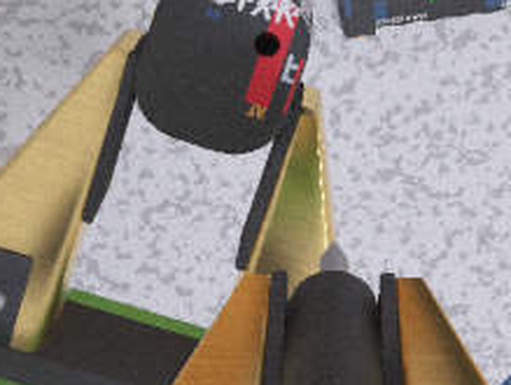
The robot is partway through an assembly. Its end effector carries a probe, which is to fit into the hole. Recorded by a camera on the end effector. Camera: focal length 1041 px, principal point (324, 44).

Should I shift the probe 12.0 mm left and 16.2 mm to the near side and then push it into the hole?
Yes. It's already straight, so go ahead.
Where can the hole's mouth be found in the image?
(266, 44)
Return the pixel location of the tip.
(334, 242)
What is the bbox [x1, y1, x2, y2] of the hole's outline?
[253, 31, 280, 57]
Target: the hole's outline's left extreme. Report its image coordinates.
(253, 43)
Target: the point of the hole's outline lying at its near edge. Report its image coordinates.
(268, 31)
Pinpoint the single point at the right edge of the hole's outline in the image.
(280, 46)
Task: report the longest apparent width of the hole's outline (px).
27
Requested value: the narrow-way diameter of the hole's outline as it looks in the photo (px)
25
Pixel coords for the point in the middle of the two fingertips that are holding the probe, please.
(333, 303)
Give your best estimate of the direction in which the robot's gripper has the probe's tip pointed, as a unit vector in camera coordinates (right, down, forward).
[0.02, -0.28, 0.96]
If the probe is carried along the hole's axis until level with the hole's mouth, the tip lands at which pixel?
(335, 154)
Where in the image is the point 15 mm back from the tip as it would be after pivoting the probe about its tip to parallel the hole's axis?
(333, 304)
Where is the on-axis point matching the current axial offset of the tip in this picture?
(250, 111)
